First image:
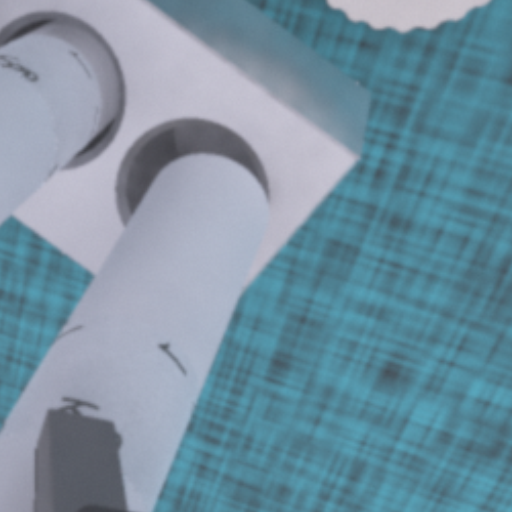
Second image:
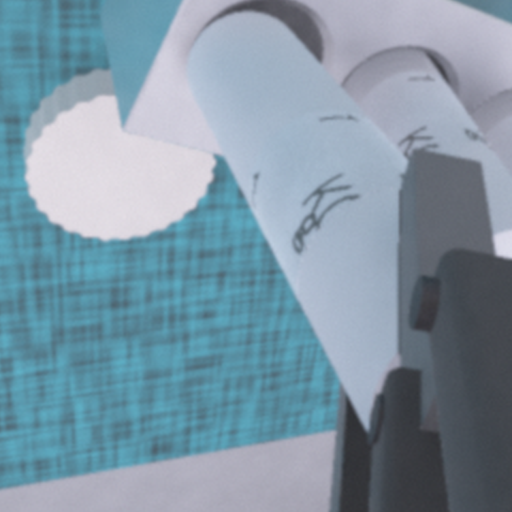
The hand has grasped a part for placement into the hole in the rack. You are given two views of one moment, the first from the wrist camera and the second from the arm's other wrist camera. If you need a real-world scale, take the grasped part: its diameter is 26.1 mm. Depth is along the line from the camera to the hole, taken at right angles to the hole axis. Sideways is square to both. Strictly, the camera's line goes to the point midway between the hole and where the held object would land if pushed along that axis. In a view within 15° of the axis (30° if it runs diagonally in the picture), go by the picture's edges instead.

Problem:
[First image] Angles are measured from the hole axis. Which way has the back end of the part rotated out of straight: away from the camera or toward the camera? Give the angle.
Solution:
Away from the camera, 11°
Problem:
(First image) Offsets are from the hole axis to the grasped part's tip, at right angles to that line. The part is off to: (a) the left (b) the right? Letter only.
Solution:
b
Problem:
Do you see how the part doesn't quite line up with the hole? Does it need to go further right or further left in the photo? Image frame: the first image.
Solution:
It needs to go further left.
